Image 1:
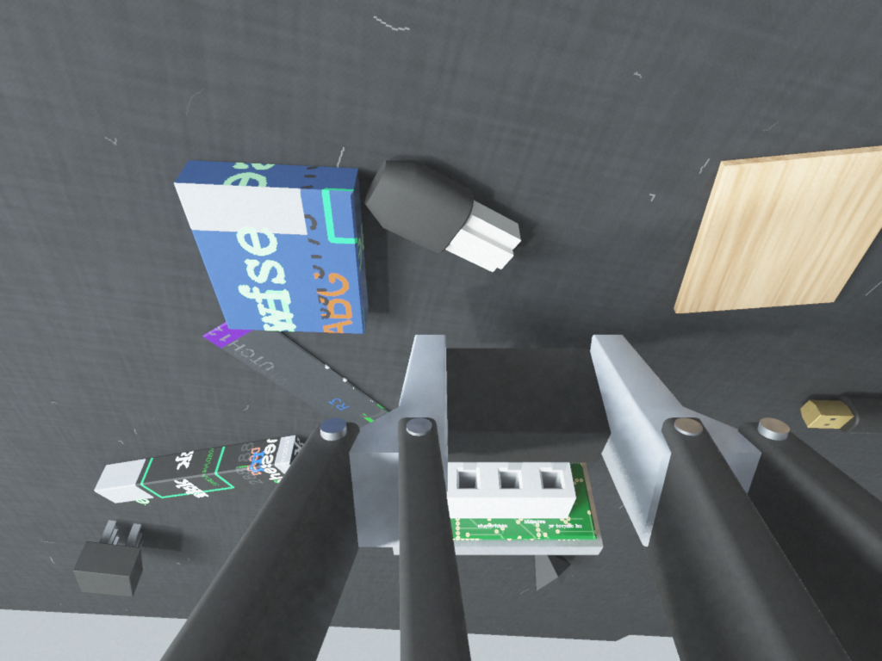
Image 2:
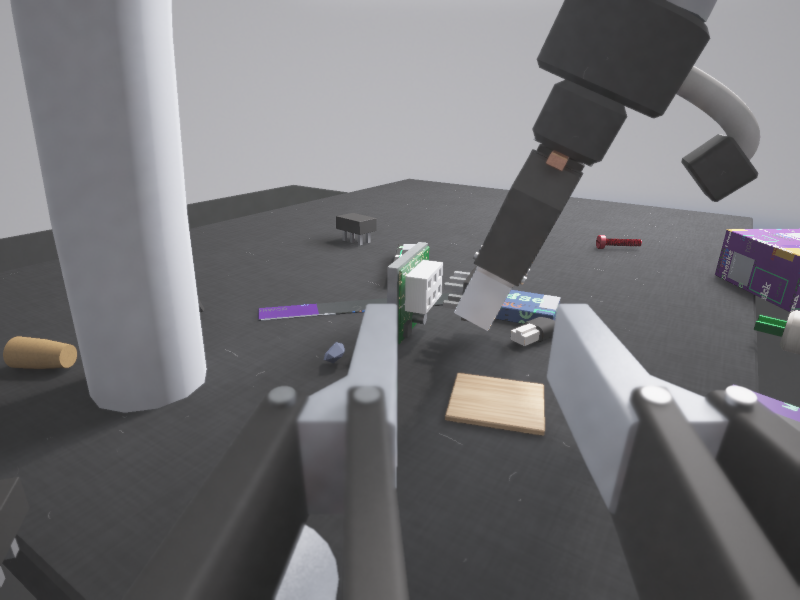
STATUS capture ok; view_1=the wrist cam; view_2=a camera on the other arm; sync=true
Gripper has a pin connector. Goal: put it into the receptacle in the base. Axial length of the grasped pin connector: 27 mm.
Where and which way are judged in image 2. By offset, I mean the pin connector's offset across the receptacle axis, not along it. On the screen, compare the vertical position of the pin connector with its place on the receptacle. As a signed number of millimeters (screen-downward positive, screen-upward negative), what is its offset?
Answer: -1 mm
